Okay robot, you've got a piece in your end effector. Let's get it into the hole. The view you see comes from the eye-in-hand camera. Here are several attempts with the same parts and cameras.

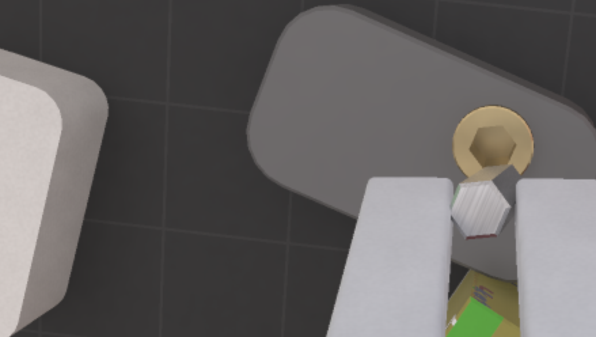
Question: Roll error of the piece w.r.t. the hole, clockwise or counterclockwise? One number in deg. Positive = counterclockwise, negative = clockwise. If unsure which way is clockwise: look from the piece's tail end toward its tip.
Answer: +1
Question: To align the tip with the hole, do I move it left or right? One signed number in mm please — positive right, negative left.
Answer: -3
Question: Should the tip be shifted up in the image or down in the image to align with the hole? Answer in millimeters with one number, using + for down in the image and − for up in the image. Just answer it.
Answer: -2
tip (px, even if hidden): (501, 188)
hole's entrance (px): (492, 147)
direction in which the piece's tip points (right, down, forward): [0.14, -0.11, 0.98]

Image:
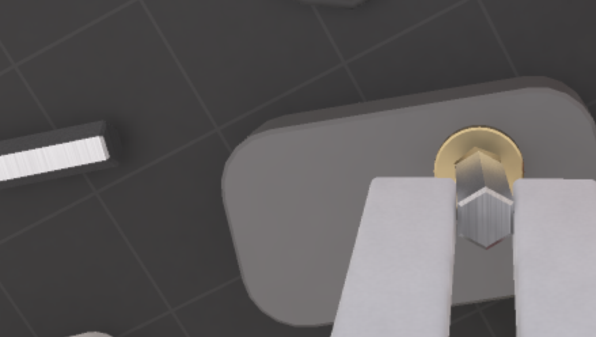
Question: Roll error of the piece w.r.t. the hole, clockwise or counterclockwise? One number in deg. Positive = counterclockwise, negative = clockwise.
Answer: -9
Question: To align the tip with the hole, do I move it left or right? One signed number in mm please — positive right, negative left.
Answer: 0
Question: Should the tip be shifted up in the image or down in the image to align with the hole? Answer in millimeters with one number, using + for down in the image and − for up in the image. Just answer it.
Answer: +2
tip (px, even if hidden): (478, 177)
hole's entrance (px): (479, 172)
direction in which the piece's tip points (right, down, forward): [-0.03, -0.22, 0.97]

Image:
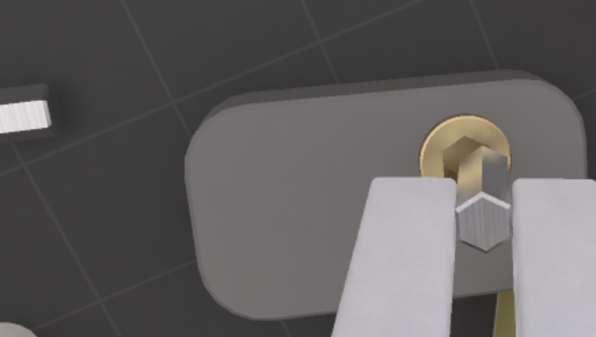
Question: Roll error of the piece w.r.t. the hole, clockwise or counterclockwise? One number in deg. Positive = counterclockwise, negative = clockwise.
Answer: +1
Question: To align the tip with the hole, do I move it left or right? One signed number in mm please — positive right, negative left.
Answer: -2
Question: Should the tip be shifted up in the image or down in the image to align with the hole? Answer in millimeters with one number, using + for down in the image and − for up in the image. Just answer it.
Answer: -1
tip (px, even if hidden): (484, 171)
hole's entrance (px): (466, 162)
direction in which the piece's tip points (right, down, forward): [0.01, -0.28, 0.96]

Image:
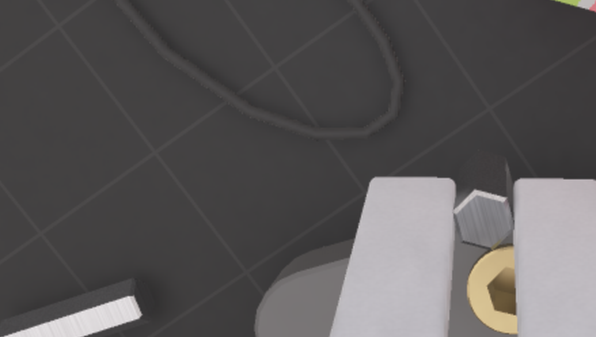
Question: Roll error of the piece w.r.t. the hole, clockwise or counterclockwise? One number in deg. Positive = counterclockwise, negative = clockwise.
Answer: -1
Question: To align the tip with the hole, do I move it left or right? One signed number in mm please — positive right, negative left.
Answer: +5
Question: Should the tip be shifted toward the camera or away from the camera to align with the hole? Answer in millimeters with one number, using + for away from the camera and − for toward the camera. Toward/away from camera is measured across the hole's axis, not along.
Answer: +22
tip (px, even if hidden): (486, 174)
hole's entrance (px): (513, 291)
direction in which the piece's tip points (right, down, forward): [0.02, -0.24, 0.97]

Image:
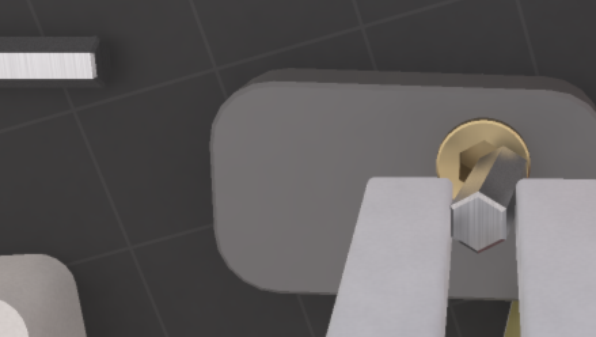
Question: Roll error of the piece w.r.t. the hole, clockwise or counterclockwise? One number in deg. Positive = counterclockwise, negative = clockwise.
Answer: +2
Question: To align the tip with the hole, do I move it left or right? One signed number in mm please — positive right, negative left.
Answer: -4
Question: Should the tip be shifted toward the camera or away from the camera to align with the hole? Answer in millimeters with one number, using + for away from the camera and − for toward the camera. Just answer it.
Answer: 0
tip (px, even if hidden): (503, 171)
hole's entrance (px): (483, 167)
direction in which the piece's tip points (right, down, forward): [0.15, -0.28, 0.95]
